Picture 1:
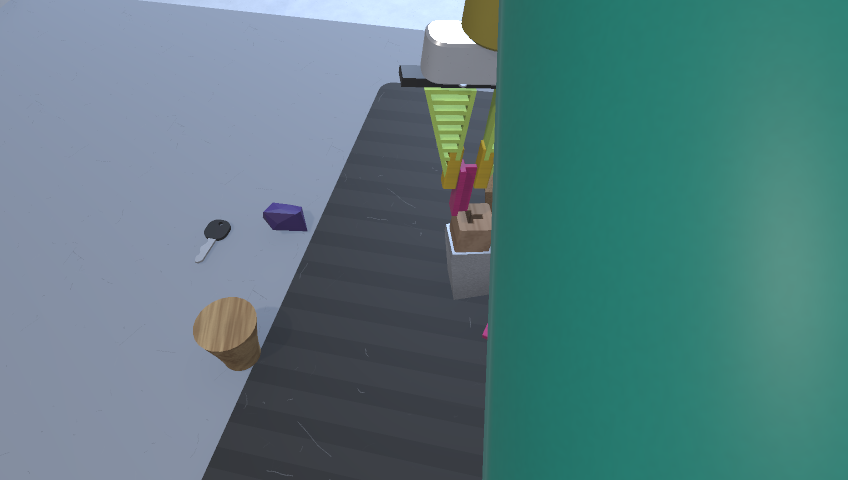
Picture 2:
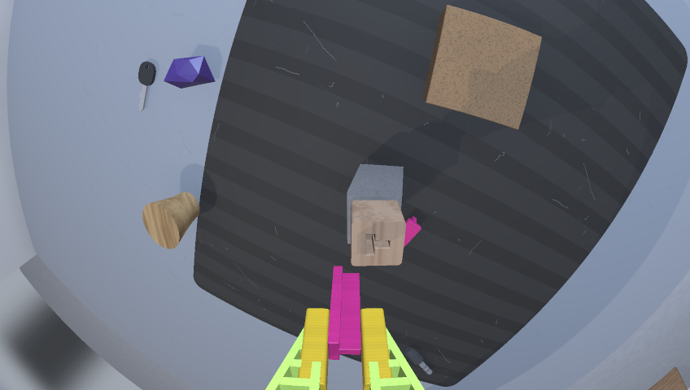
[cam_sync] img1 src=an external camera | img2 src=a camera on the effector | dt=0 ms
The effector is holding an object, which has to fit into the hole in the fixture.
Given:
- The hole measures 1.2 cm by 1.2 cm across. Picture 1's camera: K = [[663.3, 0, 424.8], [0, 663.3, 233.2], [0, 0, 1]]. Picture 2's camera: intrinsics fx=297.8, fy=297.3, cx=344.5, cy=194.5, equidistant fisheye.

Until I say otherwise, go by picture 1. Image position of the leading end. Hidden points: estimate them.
[458, 209]

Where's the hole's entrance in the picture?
[474, 216]

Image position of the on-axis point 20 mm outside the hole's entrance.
[479, 197]

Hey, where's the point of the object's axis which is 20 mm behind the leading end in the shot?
[462, 190]

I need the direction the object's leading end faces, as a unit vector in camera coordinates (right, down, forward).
[-0.11, 0.63, 0.77]

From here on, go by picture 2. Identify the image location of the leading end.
[346, 275]

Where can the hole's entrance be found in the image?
[377, 244]

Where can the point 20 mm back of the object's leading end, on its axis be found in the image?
[345, 306]

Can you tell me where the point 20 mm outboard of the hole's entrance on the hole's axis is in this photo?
[382, 269]

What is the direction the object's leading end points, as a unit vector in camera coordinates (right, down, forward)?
[0.02, -0.44, 0.90]

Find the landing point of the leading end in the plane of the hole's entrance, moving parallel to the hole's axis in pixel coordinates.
[346, 256]

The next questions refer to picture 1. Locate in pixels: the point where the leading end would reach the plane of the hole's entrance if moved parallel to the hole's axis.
[455, 224]

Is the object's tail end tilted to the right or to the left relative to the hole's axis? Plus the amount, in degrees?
1° left

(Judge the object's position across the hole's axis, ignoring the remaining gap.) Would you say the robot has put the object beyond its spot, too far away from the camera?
No

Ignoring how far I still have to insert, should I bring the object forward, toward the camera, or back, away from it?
I should bring it back.

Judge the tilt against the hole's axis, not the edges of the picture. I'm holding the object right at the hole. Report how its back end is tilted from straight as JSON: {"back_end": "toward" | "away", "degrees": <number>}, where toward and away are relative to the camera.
{"back_end": "toward", "degrees": 2}

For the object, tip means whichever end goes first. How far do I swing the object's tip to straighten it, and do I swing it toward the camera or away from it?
2°, toward the camera
